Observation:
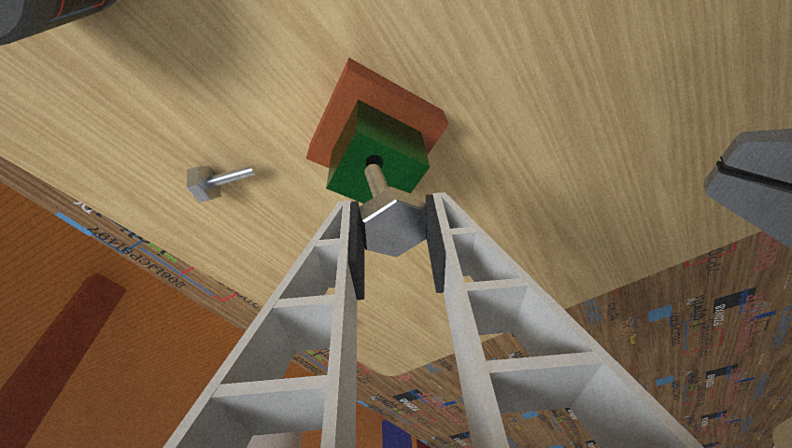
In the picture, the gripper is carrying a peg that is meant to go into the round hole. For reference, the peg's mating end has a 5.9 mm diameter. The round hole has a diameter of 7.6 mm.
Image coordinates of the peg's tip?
(372, 171)

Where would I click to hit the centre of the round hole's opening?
(374, 162)

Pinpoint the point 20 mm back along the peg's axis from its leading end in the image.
(385, 203)

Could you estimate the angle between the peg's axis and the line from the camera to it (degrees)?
32

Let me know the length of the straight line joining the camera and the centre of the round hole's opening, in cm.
15.0 cm

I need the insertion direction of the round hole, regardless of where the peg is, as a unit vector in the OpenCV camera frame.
[-0.06, -0.66, 0.75]

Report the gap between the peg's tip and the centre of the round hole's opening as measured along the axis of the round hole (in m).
0.0214

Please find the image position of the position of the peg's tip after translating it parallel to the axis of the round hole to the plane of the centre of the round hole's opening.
(372, 142)

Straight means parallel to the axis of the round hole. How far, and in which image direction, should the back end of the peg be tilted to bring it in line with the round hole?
11° to the left

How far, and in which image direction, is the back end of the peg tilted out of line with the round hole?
11° to the right

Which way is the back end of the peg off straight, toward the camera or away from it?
Toward the camera, by 2°.

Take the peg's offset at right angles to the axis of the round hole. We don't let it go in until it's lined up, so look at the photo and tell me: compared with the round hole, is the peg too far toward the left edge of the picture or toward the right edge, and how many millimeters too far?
Toward the left edge, 0.8 mm

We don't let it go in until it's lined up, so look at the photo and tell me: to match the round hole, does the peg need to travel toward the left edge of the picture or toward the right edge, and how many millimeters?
Toward the right edge, 0.8 mm

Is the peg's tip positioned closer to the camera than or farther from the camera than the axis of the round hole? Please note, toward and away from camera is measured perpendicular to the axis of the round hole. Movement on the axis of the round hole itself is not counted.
Closer

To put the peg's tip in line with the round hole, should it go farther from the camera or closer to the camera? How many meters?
0.0093 m farther

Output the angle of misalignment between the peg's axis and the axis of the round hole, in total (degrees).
11
